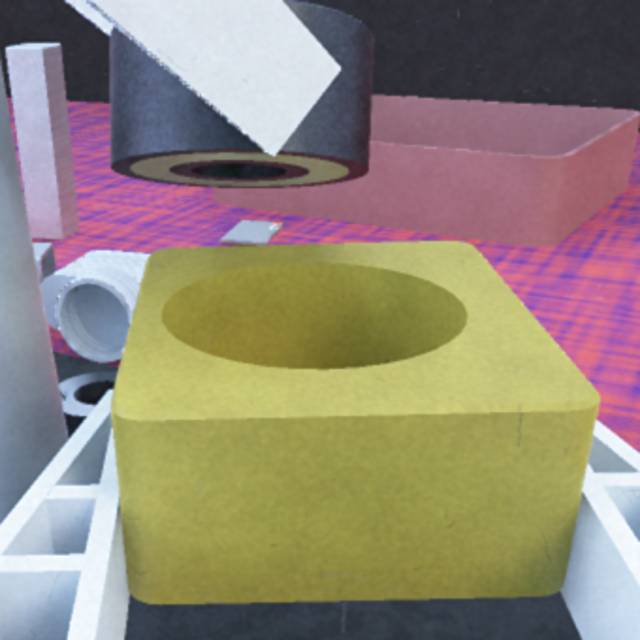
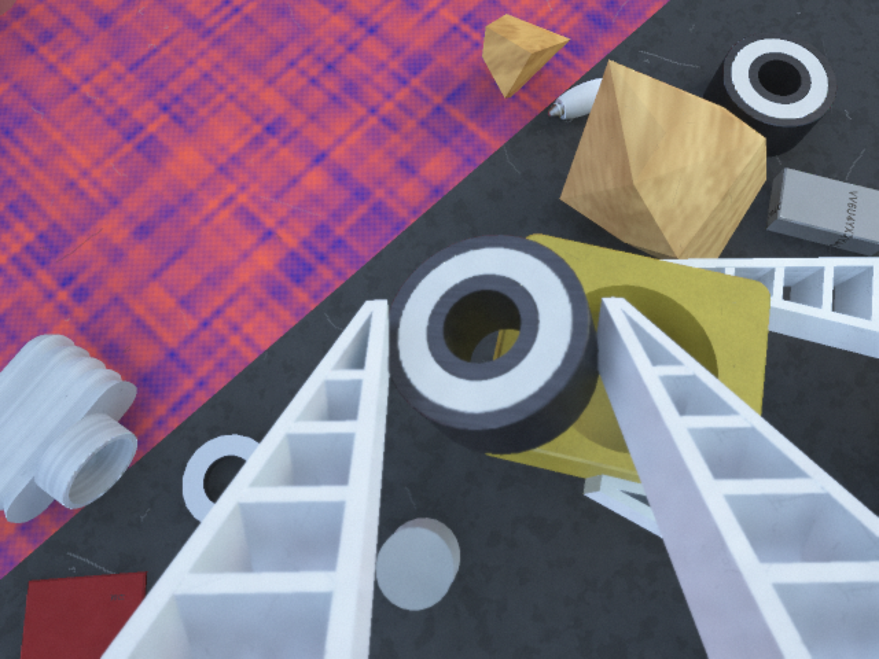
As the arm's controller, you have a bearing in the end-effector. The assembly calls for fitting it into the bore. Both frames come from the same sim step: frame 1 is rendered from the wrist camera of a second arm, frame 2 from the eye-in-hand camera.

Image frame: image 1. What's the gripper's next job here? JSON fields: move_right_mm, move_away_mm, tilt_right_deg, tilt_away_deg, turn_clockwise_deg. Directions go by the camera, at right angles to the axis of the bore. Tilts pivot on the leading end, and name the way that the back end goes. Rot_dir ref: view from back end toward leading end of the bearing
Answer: {"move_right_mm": 10.8, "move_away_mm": -29.8, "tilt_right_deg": -1, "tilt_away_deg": -20, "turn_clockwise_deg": 0}
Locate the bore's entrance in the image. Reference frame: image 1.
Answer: [312, 308]
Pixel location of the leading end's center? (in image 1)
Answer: [239, 171]
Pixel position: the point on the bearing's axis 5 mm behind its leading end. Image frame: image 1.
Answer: [239, 139]
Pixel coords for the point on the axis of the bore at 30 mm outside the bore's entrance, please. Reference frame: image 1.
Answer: [317, 73]
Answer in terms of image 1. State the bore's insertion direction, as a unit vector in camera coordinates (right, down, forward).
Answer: [0.03, 0.87, 0.48]
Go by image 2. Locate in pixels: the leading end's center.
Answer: [504, 361]
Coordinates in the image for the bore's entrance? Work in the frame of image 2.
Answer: [631, 366]
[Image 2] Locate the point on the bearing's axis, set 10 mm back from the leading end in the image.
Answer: [493, 344]
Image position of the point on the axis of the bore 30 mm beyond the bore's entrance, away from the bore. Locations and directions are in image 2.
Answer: [675, 328]
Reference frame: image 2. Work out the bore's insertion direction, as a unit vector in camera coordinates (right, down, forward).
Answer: [-0.01, 0.30, 0.95]
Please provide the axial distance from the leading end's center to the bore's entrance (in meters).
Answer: 0.0123
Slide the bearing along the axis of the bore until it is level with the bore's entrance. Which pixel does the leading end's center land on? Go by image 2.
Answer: [499, 375]
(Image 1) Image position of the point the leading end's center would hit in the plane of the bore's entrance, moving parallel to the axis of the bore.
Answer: [240, 246]
